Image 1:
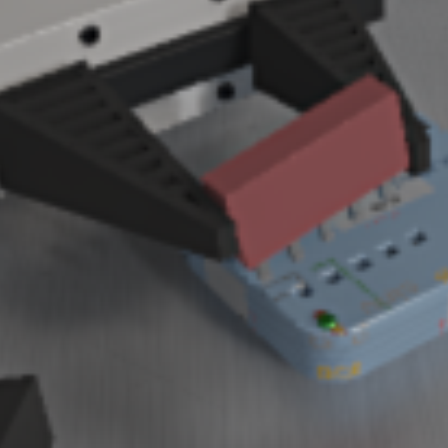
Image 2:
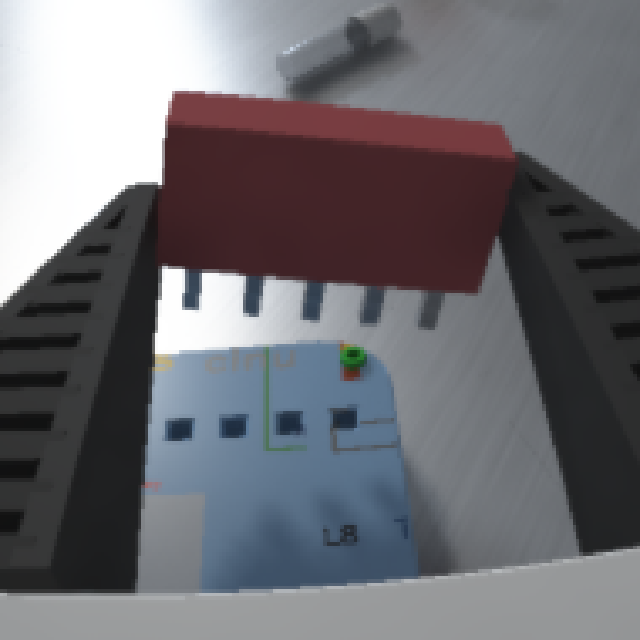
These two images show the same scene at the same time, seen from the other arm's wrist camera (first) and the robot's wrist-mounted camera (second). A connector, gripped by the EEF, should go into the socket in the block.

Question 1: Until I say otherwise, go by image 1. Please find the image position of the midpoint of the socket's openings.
(361, 263)
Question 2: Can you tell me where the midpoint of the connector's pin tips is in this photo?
(327, 237)
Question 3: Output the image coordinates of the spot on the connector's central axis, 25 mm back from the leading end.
(304, 150)
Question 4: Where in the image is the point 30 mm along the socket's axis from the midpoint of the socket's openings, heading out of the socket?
(361, 154)
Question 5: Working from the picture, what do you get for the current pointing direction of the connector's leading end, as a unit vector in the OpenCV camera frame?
[0.14, 0.60, 0.79]
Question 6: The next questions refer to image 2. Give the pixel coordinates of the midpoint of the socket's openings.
(234, 426)
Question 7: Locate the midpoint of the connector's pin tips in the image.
(309, 314)
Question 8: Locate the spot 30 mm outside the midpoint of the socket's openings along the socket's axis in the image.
(200, 263)
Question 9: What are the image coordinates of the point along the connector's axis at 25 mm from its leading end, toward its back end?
(337, 156)
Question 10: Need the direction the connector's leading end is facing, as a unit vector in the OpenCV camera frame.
[-0.15, 0.83, 0.53]
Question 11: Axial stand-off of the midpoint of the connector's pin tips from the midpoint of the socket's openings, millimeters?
16.3 mm
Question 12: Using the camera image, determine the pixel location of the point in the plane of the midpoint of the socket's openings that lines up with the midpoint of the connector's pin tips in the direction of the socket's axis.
(319, 397)
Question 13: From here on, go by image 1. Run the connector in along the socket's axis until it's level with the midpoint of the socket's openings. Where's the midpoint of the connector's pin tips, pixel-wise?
(328, 295)
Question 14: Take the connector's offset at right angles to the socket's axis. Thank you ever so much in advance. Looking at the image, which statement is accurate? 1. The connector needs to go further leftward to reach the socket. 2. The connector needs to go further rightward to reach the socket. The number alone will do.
2
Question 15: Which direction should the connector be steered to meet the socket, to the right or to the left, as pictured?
It should be steered to the right.
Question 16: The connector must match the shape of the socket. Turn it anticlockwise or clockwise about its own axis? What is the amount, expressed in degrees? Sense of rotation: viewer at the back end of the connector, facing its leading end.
0°
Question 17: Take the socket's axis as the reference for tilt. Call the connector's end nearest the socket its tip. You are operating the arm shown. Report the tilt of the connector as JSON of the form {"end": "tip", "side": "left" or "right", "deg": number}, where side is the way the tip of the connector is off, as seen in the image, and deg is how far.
{"end": "tip", "side": "right", "deg": 10}
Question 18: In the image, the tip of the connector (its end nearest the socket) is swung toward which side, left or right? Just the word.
right
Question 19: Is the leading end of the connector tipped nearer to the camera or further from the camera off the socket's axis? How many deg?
further, 8°
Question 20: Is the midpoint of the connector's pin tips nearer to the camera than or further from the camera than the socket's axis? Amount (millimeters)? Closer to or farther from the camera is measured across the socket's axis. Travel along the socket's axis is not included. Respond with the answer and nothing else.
nearer, 11.1 mm
